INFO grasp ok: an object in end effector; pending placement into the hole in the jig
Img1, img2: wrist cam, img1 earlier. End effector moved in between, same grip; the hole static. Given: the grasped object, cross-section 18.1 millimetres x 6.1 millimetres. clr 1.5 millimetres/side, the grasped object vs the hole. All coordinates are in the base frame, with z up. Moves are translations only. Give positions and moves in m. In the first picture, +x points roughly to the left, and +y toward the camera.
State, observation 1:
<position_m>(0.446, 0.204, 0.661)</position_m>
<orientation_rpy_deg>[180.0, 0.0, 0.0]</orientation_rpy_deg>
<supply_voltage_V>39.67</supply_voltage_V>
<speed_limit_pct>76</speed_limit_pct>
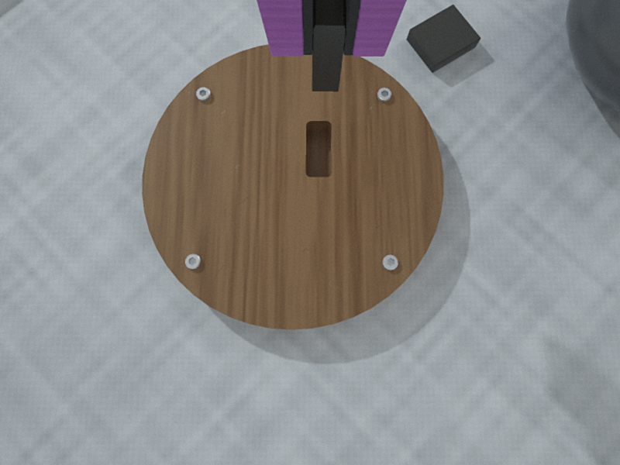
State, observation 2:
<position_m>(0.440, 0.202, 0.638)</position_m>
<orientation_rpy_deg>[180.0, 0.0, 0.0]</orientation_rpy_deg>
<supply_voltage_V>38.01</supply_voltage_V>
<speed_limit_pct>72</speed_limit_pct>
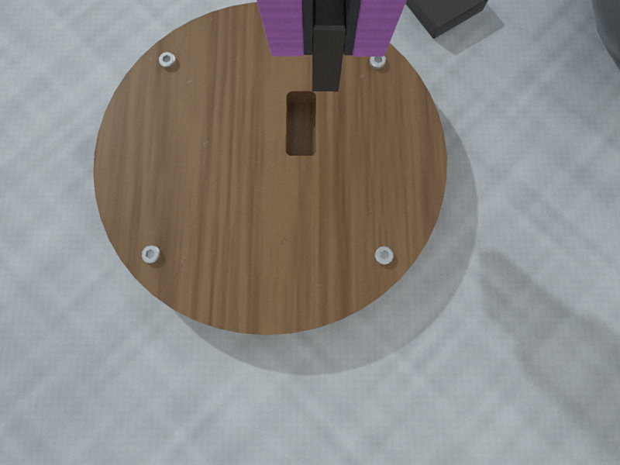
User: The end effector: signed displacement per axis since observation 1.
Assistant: (-0.006, -0.002, -0.023)
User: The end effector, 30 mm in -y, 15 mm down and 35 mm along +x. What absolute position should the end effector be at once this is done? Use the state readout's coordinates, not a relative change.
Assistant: (0.475, 0.172, 0.623)
